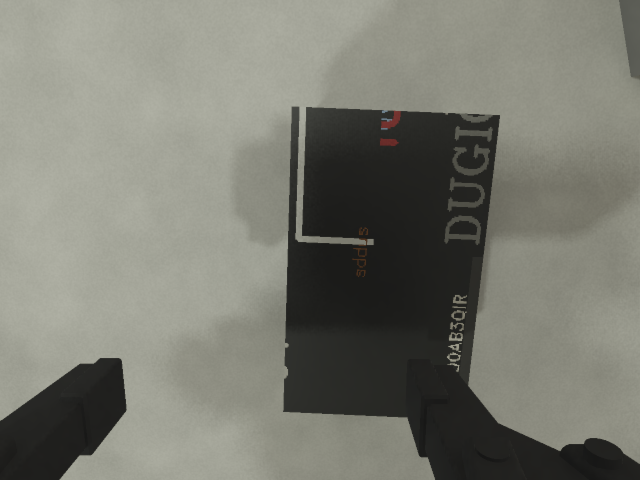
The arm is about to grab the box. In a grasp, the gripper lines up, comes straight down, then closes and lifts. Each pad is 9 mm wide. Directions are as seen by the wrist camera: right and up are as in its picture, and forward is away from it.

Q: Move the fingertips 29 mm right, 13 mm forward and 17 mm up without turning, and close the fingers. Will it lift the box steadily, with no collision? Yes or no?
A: No
